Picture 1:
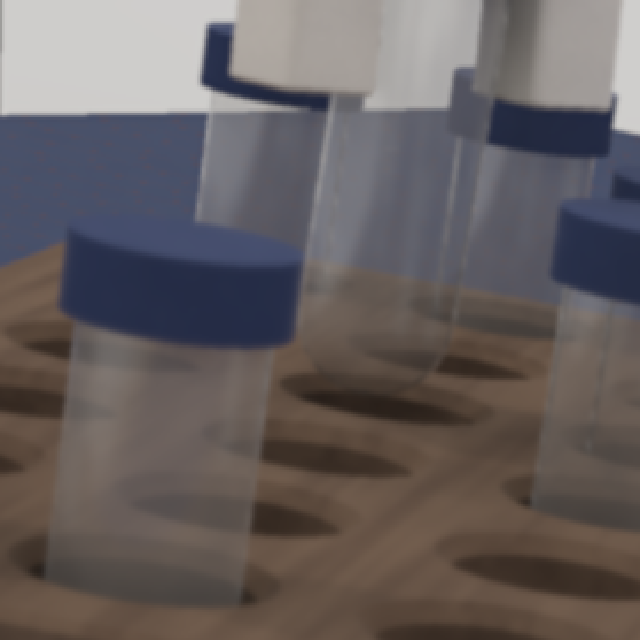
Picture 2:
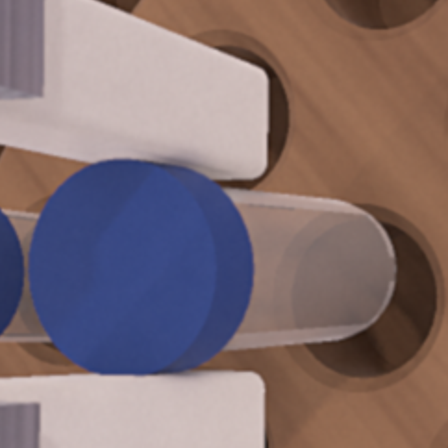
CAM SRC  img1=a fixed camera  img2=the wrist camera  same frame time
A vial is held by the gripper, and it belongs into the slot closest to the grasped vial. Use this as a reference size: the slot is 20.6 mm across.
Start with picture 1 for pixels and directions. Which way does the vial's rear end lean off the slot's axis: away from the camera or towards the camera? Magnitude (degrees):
away, 1.5°
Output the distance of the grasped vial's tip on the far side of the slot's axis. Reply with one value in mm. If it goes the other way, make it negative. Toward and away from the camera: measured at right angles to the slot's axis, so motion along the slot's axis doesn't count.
-2
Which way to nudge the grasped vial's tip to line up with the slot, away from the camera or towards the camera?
away
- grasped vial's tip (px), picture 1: (363,392)
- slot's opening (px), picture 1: (387,398)
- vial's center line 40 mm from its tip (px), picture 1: (423,32)
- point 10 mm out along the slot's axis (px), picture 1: (400,310)
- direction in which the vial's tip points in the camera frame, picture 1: [-0.19, 0.96, 0.22]
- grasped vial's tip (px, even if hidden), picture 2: (354,270)
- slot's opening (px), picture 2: (357,298)
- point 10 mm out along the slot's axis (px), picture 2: (322,296)
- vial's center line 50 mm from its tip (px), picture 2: (138,268)
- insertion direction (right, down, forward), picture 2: [0.38, 0.00, 0.92]
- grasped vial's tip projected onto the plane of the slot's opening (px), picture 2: (356,270)
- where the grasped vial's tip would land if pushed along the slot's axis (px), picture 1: (362,398)
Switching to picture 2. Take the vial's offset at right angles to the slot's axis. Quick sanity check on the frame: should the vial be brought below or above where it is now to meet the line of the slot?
Below
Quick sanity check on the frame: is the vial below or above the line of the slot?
Above
